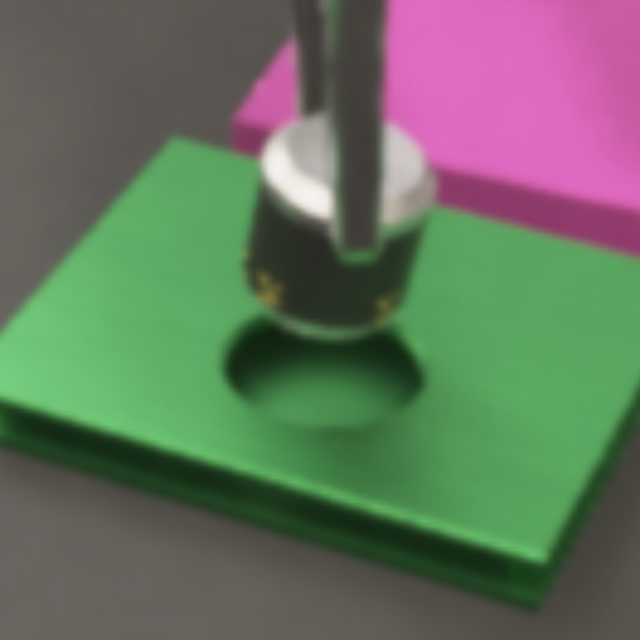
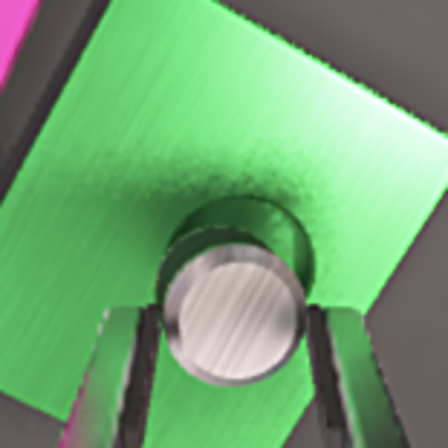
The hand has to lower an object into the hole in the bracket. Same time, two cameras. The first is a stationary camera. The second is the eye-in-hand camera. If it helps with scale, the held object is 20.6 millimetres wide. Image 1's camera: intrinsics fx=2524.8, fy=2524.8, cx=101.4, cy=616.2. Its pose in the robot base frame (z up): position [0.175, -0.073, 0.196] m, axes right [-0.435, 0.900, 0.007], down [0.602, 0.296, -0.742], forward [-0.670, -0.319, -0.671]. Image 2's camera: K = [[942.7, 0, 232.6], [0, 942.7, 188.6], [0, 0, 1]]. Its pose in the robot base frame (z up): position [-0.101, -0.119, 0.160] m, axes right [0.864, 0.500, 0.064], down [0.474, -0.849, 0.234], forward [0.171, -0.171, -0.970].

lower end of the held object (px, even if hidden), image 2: (216, 286)
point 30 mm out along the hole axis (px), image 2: (255, 338)
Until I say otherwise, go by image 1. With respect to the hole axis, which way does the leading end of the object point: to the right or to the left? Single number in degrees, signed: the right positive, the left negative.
-7
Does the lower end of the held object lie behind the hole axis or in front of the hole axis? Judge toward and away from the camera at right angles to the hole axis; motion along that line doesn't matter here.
behind
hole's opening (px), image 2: (239, 269)
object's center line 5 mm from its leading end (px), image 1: (328, 262)
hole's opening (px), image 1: (324, 363)
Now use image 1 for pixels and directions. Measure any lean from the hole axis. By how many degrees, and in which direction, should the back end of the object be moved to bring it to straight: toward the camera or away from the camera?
4°, away from the camera
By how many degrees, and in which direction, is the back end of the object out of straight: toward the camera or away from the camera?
4°, toward the camera
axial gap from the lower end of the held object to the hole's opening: 7.4 mm
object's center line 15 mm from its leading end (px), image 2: (231, 309)
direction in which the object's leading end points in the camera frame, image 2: [-0.16, -0.13, 0.98]
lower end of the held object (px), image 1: (320, 294)
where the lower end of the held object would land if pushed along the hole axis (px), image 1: (316, 343)
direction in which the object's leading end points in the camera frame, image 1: [-0.12, 0.67, 0.73]
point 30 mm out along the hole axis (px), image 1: (341, 154)
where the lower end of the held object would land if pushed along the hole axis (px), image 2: (214, 271)
